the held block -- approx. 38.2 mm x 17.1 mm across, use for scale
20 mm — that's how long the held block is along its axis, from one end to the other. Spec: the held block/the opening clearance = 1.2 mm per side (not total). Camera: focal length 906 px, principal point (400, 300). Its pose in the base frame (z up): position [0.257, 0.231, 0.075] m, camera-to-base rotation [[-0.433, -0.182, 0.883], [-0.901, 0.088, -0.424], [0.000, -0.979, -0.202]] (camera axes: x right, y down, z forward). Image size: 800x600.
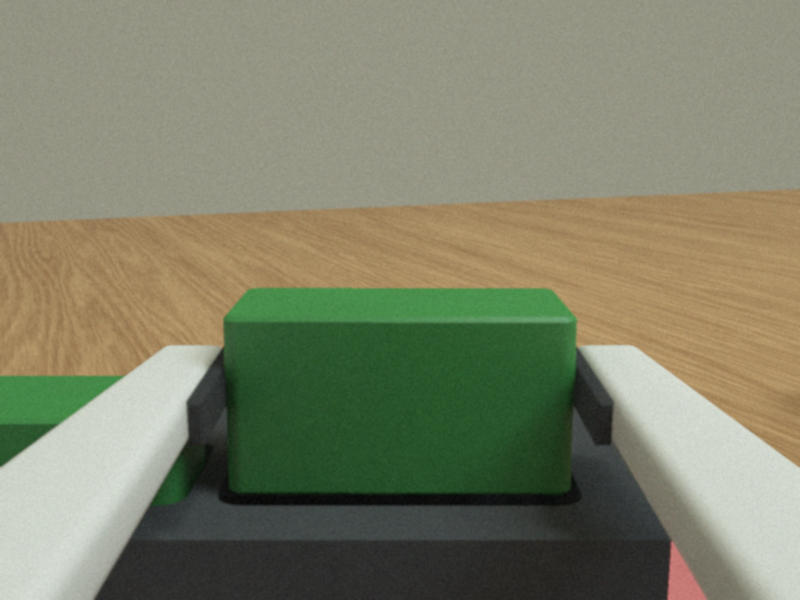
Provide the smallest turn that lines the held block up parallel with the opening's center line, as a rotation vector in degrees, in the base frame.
[0, 0, 0]
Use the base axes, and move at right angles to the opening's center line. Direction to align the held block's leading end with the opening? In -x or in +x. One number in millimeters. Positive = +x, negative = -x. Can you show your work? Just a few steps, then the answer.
Move right ≈ 0.0 mm, along [-0.43, -0.90, 0.00]
Move away from the camera ≈ -0.9 mm, along [0.90, -0.43, 0.00]
x: 0.0 × -0.43 + -0.9 × 0.9 = -0.8 mm
So: -0.8
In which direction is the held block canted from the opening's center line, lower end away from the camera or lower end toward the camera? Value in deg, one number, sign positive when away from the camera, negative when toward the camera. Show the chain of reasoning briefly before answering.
If it were straight, the held block would be seen about 68° from end-on
It's seen about 68° from end-on
Its rear end leans 68 - 68 = 0°
So: 0
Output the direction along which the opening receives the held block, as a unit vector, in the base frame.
[0.00, 0.00, -1.00]
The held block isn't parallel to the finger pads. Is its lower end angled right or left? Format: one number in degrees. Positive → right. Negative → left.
0
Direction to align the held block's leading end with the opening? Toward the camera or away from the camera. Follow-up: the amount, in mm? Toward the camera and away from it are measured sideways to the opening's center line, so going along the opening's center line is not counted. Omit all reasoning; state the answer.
toward, 0.9 mm
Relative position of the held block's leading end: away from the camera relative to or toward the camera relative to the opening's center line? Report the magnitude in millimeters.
away, 0.9 mm
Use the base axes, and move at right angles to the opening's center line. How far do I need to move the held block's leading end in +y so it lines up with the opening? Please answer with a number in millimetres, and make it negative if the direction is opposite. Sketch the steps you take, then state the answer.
Move right ≈ 0.0 mm, along [-0.43, -0.90, 0.00]
Move away from the camera ≈ -0.9 mm, along [0.90, -0.43, 0.00]
y: 0.0 × -0.9 + -0.9 × -0.43 = 0.4 mm
So: +0.4
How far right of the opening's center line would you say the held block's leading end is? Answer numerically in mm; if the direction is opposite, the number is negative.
0.0
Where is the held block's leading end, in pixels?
(399, 466)
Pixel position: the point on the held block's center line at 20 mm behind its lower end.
(400, 302)
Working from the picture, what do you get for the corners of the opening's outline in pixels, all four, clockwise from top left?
(242, 441), (556, 441), (587, 505), (212, 505)
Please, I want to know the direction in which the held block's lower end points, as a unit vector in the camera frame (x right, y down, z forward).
[0.00, 0.98, 0.20]
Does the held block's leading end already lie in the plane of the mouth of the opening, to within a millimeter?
yes
